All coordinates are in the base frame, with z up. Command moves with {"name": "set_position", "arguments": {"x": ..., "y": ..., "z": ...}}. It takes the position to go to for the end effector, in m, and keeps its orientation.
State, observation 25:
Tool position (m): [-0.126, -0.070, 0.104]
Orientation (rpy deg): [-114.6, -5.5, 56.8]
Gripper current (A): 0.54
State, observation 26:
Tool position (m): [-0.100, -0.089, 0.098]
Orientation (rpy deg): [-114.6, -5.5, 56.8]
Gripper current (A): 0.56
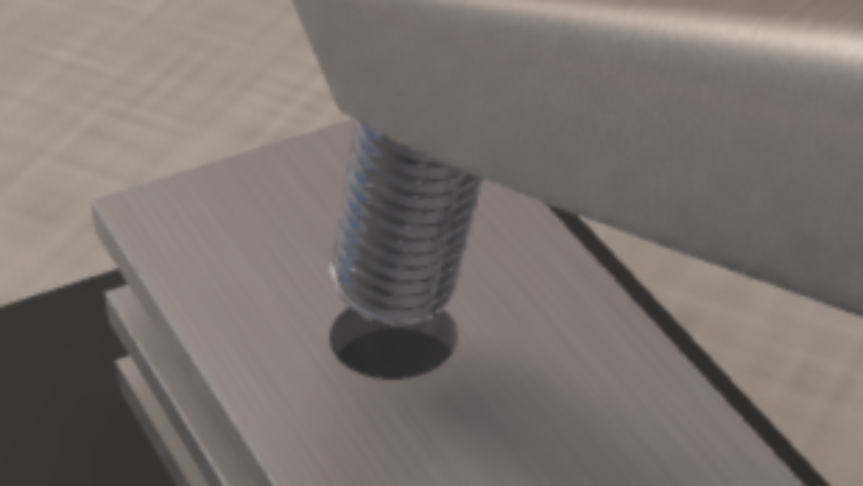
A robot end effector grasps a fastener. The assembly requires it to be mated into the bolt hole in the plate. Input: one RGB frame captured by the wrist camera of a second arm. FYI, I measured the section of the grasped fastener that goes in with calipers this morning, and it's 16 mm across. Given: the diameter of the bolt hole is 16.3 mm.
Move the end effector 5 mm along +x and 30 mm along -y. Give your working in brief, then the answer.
Now at [-0.100, -0.089, 0.098]
Move by [0.005, -0.030, 0.000]
x: -0.100 + 0.005 = -0.095
y: -0.089 - 0.030 = -0.119
z: 0.098 + 0.000 = 0.098
Answer: {"name": "set_position", "arguments": {"x": -0.095, "y": -0.119, "z": 0.098}}

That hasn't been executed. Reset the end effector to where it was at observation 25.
{"name": "set_position", "arguments": {"x": -0.126, "y": -0.070, "z": 0.104}}

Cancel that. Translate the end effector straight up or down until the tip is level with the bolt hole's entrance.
{"name": "set_position", "arguments": {"x": -0.100, "y": -0.089, "z": 0.088}}
